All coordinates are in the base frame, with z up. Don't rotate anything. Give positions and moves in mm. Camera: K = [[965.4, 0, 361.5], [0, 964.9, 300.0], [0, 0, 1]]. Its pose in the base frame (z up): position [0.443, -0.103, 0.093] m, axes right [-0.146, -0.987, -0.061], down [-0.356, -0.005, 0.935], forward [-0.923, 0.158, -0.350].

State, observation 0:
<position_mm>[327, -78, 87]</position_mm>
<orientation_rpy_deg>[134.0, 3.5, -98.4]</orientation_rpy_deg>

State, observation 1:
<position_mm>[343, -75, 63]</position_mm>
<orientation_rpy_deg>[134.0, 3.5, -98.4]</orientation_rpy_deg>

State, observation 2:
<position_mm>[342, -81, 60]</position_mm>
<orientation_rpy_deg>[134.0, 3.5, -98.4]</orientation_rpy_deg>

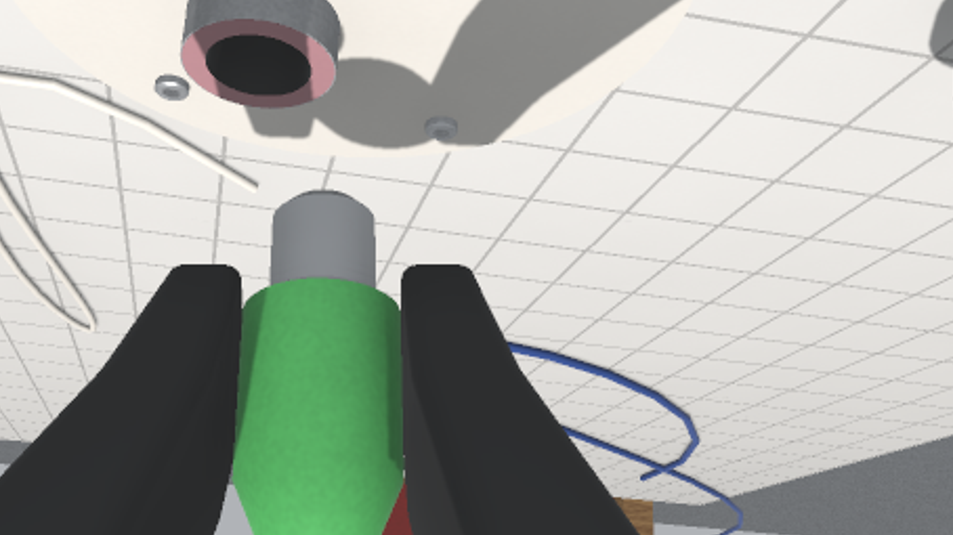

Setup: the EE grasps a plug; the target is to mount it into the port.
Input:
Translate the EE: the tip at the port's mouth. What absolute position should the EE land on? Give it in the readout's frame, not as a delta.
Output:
[350, -73, 45]
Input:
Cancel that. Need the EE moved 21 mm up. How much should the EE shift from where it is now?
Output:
[0, 0, 21]
